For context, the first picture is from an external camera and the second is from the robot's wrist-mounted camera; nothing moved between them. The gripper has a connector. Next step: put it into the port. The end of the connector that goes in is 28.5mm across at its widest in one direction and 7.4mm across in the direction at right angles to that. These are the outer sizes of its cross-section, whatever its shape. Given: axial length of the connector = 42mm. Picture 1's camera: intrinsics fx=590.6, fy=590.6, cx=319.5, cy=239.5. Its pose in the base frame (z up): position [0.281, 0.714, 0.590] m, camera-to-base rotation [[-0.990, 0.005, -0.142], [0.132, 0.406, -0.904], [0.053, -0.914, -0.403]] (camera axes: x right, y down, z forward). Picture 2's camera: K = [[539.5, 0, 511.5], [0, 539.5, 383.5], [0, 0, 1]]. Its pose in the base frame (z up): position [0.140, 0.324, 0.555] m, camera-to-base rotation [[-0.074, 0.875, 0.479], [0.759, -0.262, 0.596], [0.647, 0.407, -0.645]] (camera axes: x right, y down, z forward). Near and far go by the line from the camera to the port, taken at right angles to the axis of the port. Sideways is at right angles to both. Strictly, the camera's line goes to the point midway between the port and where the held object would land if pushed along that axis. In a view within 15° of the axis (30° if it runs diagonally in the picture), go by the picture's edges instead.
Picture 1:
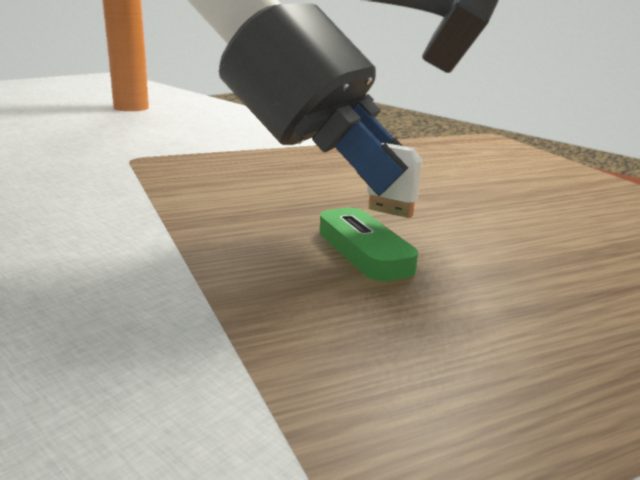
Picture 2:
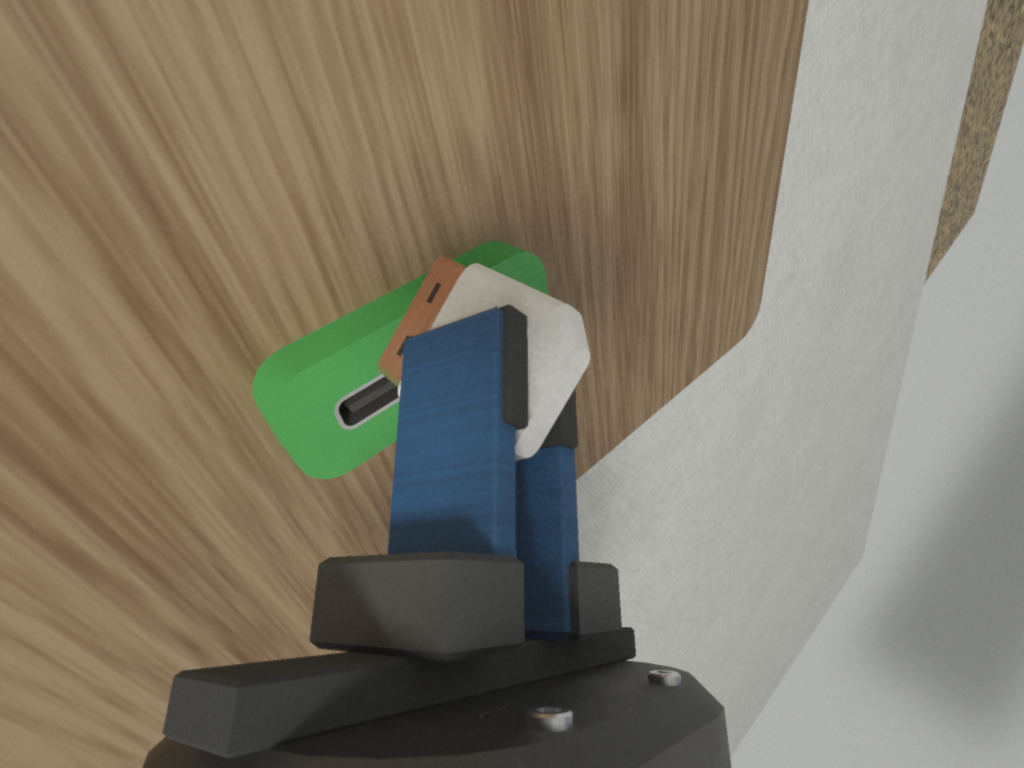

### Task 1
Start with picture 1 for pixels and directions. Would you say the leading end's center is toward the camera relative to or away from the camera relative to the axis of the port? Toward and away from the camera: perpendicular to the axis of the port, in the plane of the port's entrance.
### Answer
Away
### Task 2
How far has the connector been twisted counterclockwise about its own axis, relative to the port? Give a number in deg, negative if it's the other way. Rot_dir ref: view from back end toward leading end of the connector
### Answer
38
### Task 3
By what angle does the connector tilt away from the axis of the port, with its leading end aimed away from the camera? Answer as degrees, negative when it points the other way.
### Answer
1
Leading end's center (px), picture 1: (390, 212)
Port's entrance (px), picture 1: (356, 224)
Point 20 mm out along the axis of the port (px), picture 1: (358, 193)
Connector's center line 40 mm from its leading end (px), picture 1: (396, 149)
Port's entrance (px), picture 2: (393, 386)
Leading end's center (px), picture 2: (417, 317)
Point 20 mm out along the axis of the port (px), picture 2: (439, 423)
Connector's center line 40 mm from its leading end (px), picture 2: (546, 398)
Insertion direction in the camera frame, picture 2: [-0.65, -0.41, 0.64]
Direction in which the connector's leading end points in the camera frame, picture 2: [-0.66, -0.42, 0.62]
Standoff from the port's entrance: 8.7 mm
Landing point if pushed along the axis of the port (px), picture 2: (397, 305)
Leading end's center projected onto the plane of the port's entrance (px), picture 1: (389, 225)
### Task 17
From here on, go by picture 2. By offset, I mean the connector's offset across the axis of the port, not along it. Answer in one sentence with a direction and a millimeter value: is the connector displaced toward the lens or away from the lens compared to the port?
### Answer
It is displaced 13.0 mm toward the lens.
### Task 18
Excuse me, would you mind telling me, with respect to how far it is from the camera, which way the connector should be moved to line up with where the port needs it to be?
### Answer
Farther from the camera
